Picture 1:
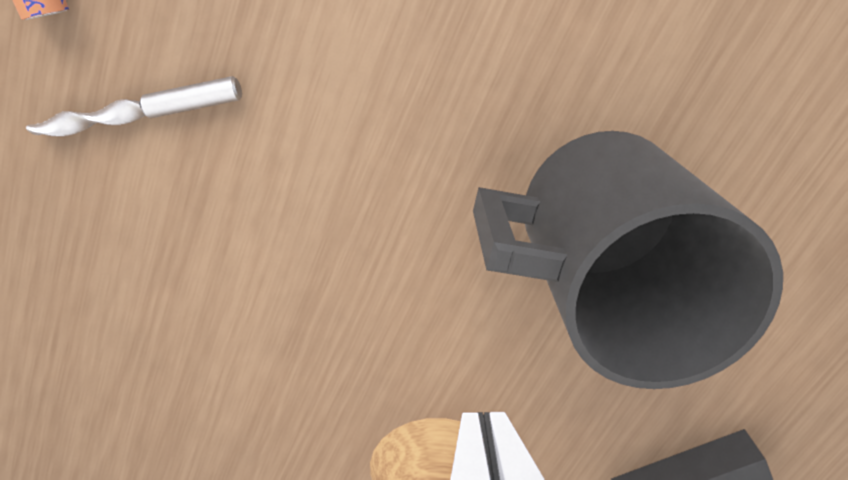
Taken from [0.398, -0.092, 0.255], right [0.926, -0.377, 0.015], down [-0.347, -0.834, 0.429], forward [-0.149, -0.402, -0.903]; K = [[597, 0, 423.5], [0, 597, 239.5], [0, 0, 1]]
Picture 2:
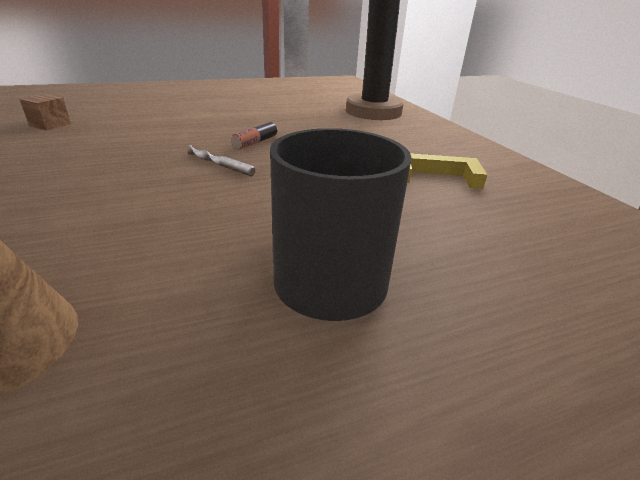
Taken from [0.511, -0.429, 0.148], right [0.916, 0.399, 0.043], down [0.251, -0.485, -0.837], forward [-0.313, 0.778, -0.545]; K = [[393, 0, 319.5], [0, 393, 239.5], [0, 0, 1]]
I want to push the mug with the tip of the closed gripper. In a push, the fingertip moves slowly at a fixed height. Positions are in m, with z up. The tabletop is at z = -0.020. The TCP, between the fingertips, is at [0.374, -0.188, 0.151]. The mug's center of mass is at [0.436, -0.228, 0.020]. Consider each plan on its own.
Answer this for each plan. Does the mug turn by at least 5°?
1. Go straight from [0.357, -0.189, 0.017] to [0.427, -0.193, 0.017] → Yes
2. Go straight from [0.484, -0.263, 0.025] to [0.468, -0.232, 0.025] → Yes
